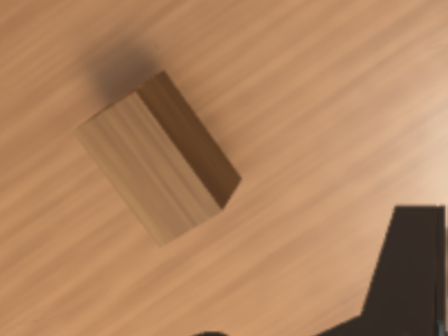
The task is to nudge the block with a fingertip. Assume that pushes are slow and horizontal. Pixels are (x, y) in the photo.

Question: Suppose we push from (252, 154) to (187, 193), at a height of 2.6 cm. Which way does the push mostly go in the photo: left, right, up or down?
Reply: left

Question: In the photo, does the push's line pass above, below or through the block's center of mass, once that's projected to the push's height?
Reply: Below it

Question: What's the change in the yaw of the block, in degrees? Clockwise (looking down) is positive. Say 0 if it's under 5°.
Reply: 32
